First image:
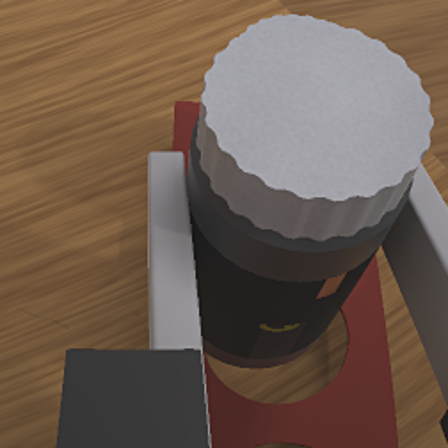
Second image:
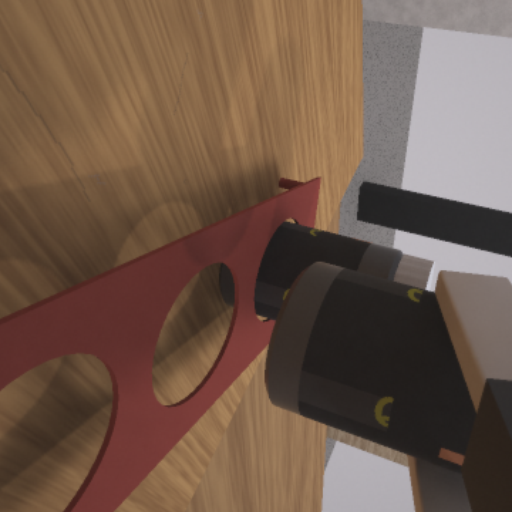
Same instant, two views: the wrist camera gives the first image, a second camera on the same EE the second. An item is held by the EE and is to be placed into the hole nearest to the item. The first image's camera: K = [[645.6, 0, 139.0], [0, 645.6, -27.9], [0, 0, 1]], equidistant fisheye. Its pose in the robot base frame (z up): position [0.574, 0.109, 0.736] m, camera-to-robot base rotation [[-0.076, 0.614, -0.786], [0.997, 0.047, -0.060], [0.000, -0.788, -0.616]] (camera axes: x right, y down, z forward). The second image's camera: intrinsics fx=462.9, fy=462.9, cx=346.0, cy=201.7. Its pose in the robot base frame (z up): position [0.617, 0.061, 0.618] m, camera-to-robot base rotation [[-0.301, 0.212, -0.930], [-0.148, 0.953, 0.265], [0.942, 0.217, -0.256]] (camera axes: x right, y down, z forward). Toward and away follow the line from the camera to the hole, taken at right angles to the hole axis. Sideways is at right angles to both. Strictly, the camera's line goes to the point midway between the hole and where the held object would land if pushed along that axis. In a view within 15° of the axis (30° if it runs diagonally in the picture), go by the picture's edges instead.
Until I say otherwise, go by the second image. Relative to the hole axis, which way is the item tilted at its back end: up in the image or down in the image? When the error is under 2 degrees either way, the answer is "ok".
ok

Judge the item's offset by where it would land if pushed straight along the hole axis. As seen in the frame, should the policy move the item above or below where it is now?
Below

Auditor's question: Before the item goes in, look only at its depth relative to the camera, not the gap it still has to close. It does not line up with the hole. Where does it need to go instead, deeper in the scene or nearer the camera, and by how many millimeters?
Deeper in the scene, 7.3 mm

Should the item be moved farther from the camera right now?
Yes
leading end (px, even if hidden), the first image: (253, 297)
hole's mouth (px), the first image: (276, 334)
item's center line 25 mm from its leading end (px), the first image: (269, 255)
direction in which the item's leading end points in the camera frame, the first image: [0.00, 0.79, 0.62]
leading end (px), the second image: (295, 329)
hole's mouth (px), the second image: (201, 332)
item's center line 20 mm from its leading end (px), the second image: (361, 350)
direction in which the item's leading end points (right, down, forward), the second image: [-0.94, -0.22, 0.26]
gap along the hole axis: 30.9 mm
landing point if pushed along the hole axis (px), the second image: (202, 300)
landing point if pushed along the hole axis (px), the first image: (238, 337)

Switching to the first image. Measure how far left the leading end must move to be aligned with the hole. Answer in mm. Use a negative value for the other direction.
-10.3

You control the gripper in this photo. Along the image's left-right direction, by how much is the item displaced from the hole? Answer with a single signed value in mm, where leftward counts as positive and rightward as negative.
+10.3 mm
